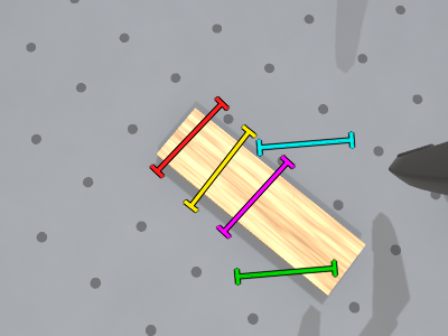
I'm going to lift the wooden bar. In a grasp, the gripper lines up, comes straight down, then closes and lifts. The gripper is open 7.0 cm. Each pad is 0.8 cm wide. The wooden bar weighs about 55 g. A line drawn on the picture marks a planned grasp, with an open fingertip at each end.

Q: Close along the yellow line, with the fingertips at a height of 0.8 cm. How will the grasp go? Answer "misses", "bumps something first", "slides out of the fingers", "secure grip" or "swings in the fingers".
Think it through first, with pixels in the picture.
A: Open fingertips: [190, 206] and [249, 131]
Way in: clear.
The fingers overlap it by 0.5 cm from their tips.
Width at the pads: 4.4 cm
Once gripped, the pads press on it head-on.
Weight: about 55 g
Center of mass: [258, 199], 3.5 cm horizontally from the middle of where it's gripped
The pads can hold that.
Answer: secure grip
